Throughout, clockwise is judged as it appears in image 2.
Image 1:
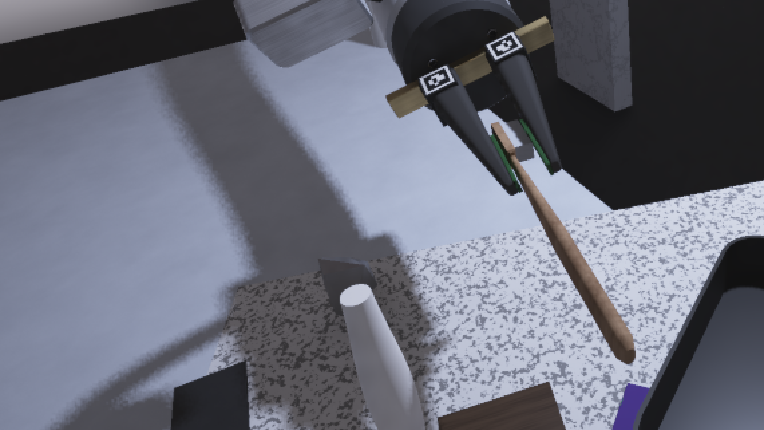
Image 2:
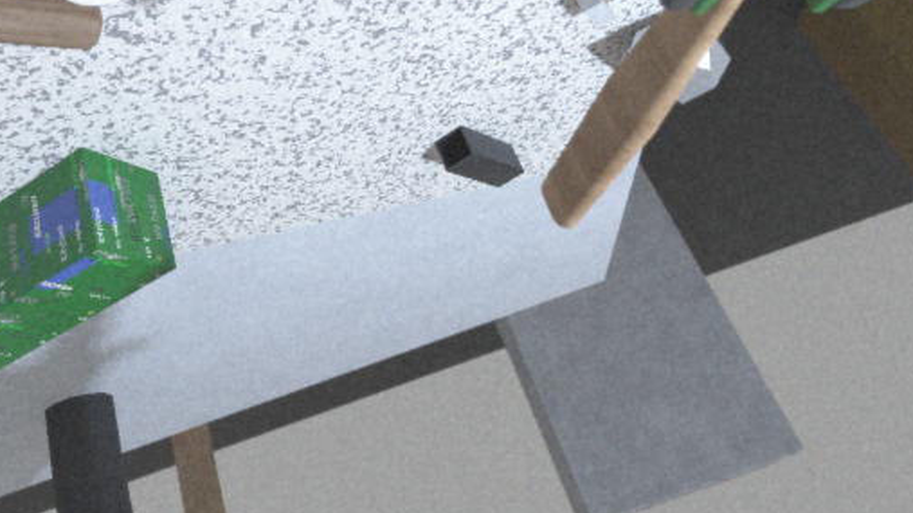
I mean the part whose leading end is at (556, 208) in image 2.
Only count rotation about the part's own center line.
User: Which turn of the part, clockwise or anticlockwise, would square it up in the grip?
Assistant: clockwise
